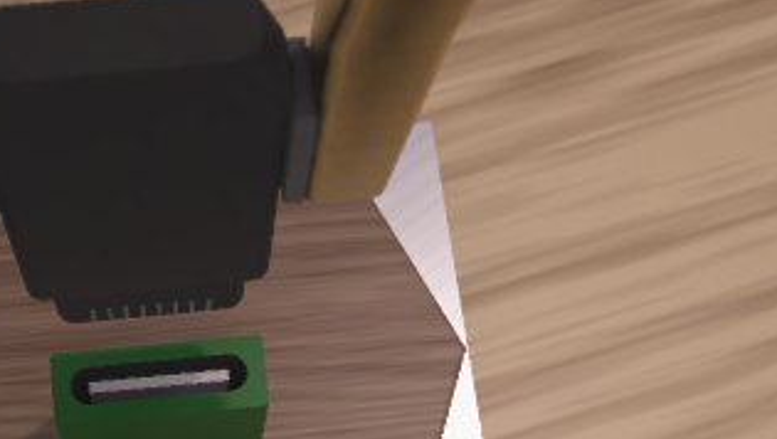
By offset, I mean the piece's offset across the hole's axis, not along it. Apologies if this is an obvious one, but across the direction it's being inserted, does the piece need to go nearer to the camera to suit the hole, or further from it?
nearer

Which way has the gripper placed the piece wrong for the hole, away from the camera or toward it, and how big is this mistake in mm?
Away from the camera, 5.9 mm.
